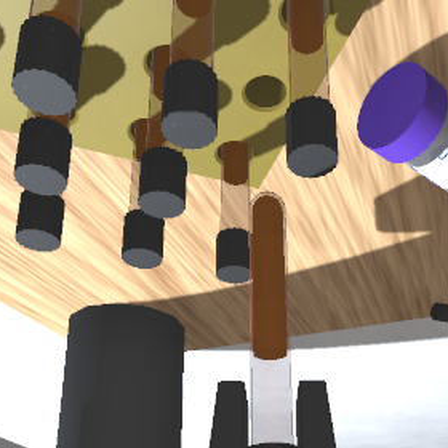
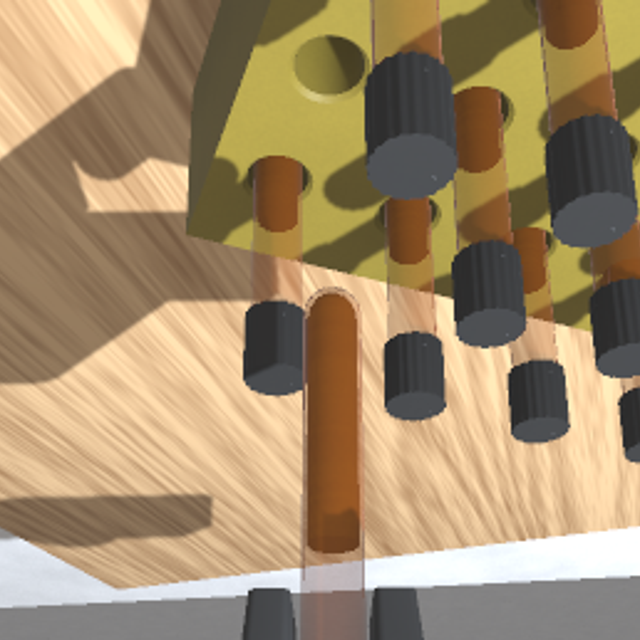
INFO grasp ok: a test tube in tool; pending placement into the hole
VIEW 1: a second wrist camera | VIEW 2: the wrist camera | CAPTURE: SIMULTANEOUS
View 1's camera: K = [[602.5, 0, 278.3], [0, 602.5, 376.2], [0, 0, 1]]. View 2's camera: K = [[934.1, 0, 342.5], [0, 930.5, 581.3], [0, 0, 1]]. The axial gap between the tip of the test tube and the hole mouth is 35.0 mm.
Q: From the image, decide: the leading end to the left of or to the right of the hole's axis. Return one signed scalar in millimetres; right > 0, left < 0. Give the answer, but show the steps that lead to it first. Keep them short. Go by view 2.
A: Leading end at [332, 292], hole at [329, 70]
Gap along the axis ≈ 35.0 mm
Pushed straight in, it lands at [329, 103]
Its miss has a component of 0.1 px right
Scale that way ≈ 6.49 px/mm
Offset = 0.1 / 6.49 = 0.0 mm
Answer: 0.0
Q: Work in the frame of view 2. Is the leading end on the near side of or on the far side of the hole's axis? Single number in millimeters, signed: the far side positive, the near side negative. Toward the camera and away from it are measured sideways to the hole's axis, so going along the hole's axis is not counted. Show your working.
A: View 2: leading end at [332, 292], hole at [329, 70]
View 1: leading end at [267, 195], hole at [265, 94]
Let g be the gap along the axis, d the offset away from view 2's camera, and s the offset to the right in view 2
s ≈ 0.0 mm
In view 2 it looks 28.4 mm out along the axis: 0.68 g + 0.73 d = 28.4
In view 1 it looks 20.9 mm out along the axis: 0.72 g - 0.69 d = 20.9
Solving: g = 35.0 mm, d = 6.3 mm
Answer: +6.3
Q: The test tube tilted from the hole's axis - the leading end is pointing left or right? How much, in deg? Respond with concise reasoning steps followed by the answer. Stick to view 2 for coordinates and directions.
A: Leading end at [332, 292]
50 mm back along its center line: [333, 623]
If it were straight, that would be at [335, 621]
The difference has a component of 2.6 px left
At about 7.73 px/mm, that's 2.6 / 7.73 = 0.3 mm
Its tail end leans asin(0.3 / 50) = 0° that way
Answer: 0°
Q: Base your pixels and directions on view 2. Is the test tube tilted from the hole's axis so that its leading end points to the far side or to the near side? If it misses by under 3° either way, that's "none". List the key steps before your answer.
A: If it were straight, the test tube would be seen about 55° from end-on
It's seen about 55° from end-on
Its tail end leans 55 - 55 = 0°
Answer: none
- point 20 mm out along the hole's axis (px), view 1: [266, 159]
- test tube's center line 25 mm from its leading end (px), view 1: [269, 293]
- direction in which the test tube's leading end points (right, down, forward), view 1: [-0.02, -0.94, 0.33]
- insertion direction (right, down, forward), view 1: [-0.02, -0.95, 0.32]
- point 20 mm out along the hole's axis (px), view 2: [330, 178]
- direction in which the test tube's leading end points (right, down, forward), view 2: [-0.01, -0.95, 0.30]
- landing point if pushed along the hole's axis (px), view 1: [265, 75]
